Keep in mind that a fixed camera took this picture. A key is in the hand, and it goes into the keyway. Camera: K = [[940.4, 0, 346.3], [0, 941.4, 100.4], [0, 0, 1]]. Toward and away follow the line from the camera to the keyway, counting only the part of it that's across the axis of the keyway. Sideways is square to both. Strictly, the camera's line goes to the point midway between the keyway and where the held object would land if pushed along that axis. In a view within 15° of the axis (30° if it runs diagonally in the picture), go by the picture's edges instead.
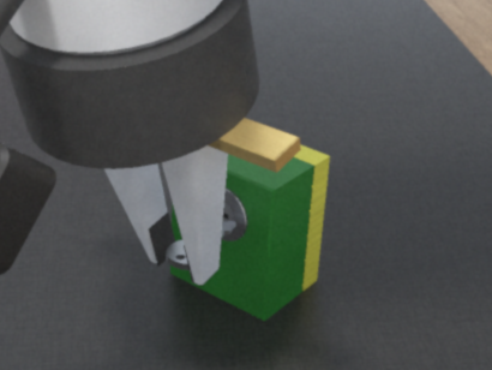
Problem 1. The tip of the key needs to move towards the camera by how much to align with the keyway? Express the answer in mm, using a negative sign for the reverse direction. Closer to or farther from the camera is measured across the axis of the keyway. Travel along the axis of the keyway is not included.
-5.4
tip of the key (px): (234, 223)
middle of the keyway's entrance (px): (222, 214)
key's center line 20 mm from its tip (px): (205, 243)
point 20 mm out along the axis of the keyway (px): (191, 232)
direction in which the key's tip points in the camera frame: [0.50, -0.31, 0.81]
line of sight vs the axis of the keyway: 48 deg
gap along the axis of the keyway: 1.8 mm
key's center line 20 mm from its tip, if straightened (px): (203, 242)
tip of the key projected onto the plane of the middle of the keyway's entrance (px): (236, 221)
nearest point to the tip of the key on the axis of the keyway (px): (219, 215)
